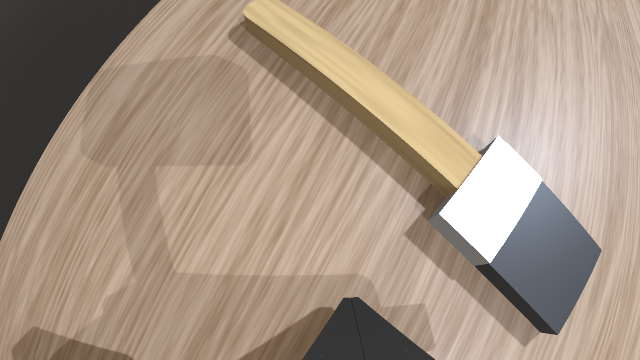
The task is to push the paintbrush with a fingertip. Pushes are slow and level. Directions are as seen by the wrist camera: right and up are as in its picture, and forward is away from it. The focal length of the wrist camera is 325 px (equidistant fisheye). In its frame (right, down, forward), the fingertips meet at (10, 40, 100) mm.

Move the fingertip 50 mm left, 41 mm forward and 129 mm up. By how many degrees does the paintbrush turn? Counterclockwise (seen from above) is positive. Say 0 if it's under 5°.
0
